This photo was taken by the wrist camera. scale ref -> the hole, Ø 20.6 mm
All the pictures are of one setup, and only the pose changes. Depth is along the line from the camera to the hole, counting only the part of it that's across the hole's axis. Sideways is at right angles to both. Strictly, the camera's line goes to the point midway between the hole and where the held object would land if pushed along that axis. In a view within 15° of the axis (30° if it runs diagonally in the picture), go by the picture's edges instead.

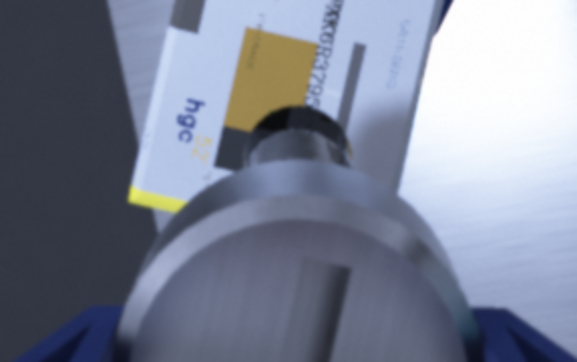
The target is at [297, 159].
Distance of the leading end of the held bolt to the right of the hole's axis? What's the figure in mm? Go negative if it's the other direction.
0

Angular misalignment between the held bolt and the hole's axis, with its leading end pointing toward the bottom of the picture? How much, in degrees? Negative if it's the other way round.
0

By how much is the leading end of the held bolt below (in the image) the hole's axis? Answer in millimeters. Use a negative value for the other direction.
0

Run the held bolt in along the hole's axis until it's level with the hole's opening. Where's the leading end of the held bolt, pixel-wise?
[297, 158]

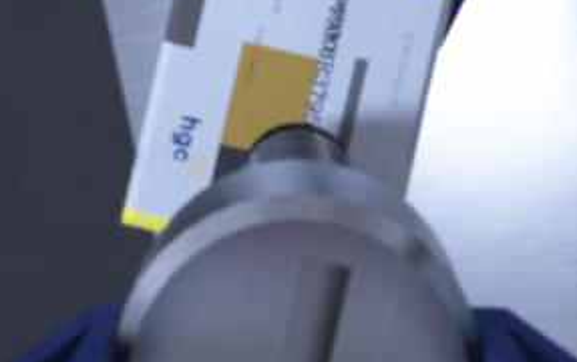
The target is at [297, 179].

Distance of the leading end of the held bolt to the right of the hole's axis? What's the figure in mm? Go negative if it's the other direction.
0

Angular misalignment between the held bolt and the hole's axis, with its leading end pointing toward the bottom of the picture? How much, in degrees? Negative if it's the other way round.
0

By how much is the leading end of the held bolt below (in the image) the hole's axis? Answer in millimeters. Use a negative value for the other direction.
-2

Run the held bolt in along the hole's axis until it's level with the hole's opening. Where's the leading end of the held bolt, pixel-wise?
[297, 168]

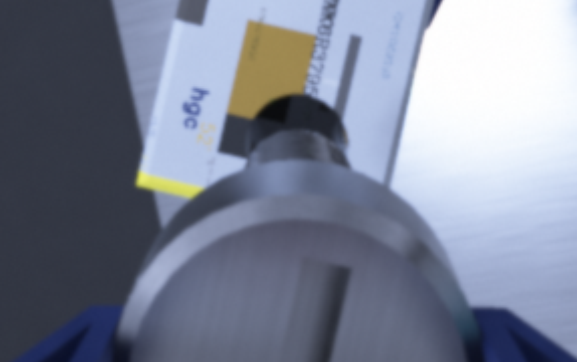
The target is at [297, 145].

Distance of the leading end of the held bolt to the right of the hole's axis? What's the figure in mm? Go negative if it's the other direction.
0

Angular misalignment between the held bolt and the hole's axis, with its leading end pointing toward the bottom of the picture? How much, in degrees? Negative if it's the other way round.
0

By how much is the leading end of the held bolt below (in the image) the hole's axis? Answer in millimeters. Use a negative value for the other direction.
0

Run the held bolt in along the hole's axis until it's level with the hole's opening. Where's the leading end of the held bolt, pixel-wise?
[297, 145]

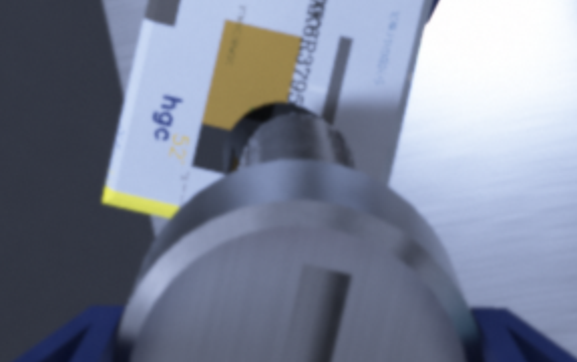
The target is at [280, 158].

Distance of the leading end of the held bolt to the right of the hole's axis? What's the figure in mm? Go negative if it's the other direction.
3

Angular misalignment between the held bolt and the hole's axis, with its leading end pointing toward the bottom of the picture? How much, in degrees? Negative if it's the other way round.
0

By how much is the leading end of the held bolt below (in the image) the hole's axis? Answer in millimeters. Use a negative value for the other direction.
-1

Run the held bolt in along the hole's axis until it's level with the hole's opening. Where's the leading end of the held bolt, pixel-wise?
[297, 155]

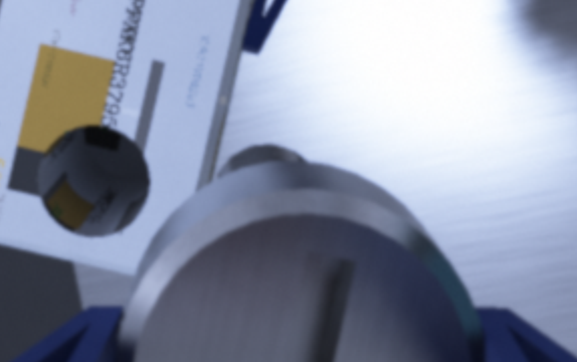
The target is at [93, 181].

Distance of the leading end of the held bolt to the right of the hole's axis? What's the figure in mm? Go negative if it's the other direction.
32

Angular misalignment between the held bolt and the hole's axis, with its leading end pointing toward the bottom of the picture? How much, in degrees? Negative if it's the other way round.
2

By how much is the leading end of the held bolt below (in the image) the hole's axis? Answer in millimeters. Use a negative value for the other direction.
0

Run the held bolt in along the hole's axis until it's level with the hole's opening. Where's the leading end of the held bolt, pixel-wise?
[268, 183]

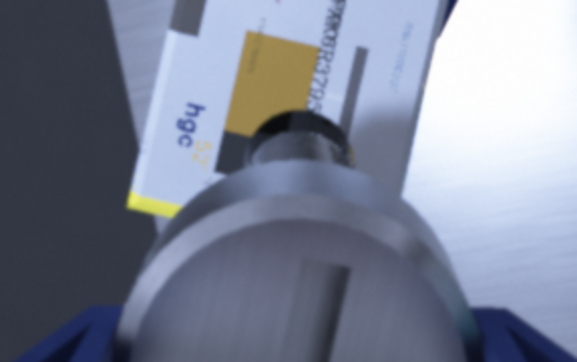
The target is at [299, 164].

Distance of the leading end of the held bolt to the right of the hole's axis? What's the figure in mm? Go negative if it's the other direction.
0

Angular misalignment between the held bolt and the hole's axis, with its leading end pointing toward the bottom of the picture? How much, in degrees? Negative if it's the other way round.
0

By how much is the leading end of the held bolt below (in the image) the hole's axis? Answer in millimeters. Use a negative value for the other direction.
0

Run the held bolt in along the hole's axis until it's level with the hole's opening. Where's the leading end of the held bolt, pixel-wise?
[299, 163]

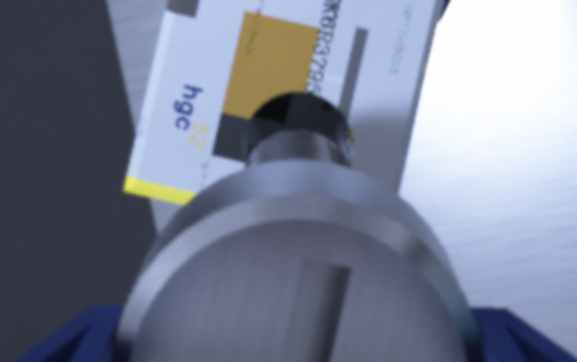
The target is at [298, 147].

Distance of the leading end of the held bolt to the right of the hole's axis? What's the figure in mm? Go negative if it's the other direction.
0

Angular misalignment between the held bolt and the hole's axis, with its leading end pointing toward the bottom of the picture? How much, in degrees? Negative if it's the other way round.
0

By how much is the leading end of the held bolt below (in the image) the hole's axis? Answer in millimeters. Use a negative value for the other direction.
3

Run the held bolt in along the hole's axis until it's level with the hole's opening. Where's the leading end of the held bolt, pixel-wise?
[297, 166]

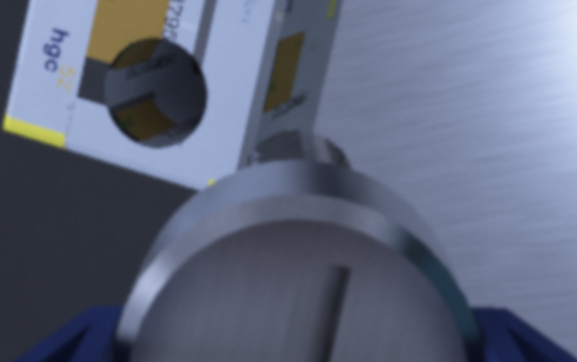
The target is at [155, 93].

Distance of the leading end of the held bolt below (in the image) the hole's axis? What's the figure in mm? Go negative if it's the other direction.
26

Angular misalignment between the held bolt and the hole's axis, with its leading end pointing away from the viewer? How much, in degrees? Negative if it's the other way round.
13

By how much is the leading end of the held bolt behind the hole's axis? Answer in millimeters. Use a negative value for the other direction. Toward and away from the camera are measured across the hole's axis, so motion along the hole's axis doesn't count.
-19

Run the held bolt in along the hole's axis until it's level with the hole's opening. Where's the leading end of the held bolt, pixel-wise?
[311, 173]
